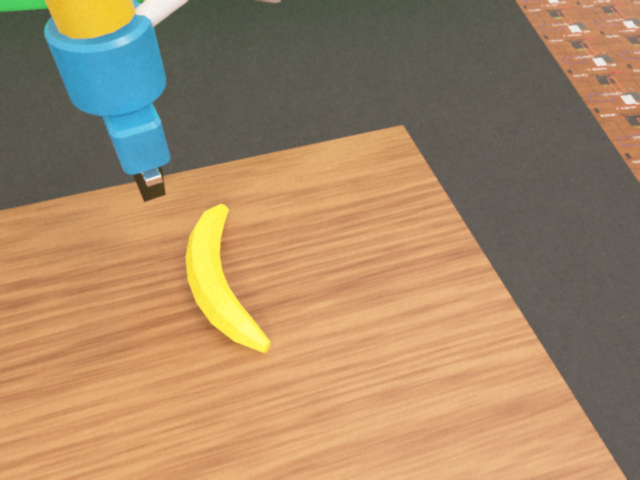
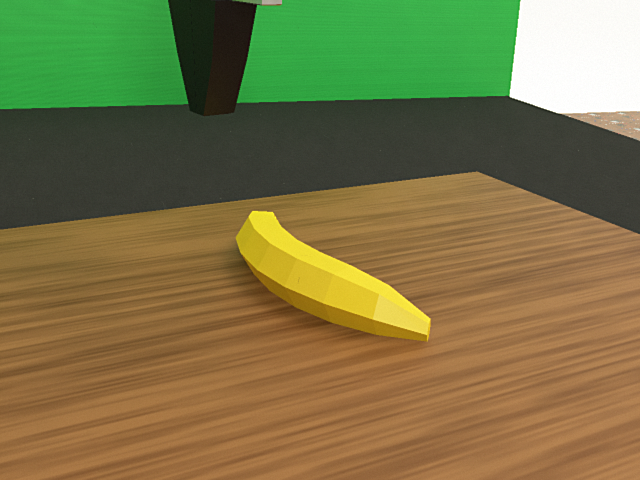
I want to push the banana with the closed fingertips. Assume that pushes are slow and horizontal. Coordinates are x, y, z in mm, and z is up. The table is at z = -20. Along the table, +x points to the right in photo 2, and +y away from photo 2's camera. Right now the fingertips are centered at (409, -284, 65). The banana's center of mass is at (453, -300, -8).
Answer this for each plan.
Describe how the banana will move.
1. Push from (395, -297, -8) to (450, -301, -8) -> It slides along with almost no turn.
